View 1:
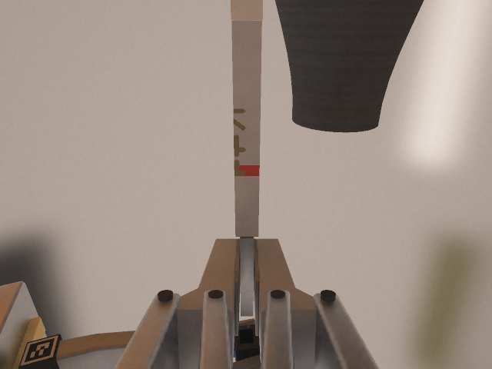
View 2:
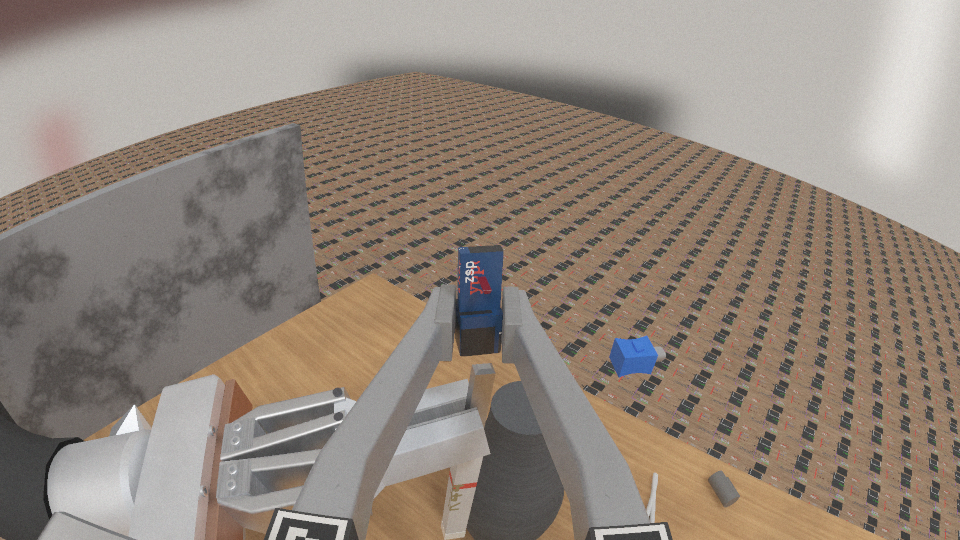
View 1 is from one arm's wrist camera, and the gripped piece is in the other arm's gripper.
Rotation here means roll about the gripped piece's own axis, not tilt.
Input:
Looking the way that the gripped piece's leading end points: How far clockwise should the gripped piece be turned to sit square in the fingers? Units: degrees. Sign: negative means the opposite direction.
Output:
13
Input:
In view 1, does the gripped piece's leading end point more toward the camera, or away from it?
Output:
toward
